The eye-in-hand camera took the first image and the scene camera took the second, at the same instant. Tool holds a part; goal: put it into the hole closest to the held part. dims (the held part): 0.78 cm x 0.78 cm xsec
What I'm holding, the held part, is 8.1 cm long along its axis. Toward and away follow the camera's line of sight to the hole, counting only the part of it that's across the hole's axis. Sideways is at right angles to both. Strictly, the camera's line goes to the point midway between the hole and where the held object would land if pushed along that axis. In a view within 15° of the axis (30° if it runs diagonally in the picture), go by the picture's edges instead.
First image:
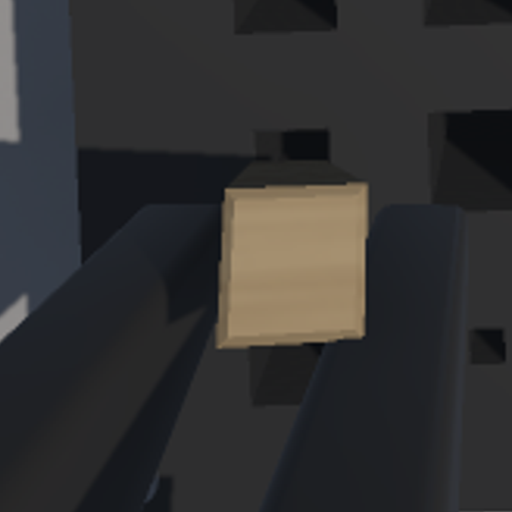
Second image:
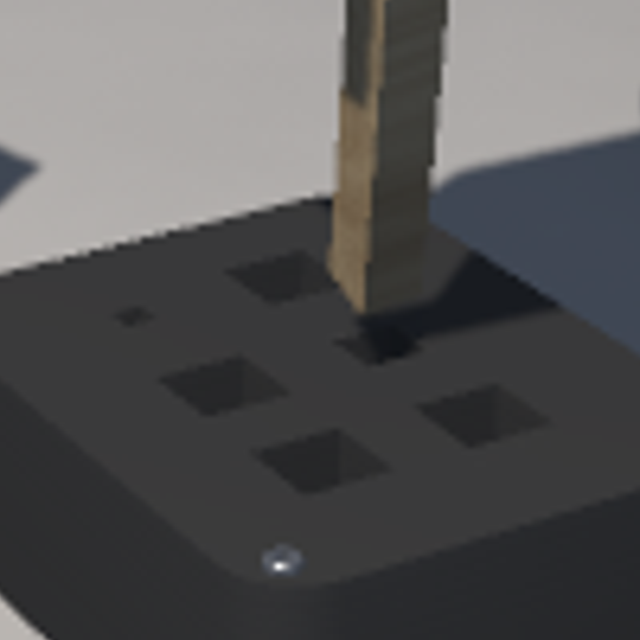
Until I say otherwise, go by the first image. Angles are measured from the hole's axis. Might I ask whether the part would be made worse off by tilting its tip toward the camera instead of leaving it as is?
No

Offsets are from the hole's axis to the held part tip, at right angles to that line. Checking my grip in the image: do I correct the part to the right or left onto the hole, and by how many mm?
Left, 1 mm

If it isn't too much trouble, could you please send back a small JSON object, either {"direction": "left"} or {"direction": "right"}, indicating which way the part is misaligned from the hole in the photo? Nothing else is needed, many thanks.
{"direction": "right"}
